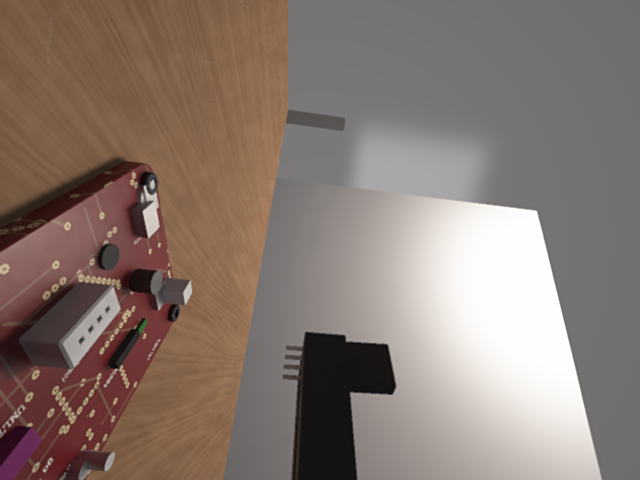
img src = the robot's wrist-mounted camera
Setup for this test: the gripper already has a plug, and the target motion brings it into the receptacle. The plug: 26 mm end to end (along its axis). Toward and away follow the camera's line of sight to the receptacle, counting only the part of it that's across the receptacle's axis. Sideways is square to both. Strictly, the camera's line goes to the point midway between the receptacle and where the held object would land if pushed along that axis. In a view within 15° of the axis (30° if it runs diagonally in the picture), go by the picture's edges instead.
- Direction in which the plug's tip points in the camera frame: [-1.00, -0.08, -0.04]
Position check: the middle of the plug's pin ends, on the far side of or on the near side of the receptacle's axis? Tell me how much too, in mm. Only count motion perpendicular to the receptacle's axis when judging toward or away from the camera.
Far side, 14.5 mm
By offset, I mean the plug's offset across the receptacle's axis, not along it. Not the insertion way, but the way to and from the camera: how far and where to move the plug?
14.5 mm closer to the camera
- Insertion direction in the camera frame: [-0.99, -0.12, -0.06]
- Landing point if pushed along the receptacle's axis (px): (127, 346)
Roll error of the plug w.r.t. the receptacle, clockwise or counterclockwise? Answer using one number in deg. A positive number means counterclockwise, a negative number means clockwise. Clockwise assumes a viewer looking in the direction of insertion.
+3.1
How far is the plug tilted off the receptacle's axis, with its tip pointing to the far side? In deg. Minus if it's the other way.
+1.9
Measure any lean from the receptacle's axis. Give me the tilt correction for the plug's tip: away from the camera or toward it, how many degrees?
Toward the camera, 1.9°
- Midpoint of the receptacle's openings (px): (95, 324)
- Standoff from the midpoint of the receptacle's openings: 36.7 mm
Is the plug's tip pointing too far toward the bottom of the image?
Yes
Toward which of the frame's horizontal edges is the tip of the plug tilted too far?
Toward the bottom edge
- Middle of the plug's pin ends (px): (284, 361)
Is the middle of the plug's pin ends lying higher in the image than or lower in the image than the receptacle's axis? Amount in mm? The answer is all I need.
Lower, 3.9 mm
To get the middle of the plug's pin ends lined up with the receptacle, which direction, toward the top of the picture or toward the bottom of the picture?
Up
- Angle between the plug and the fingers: 89.1°
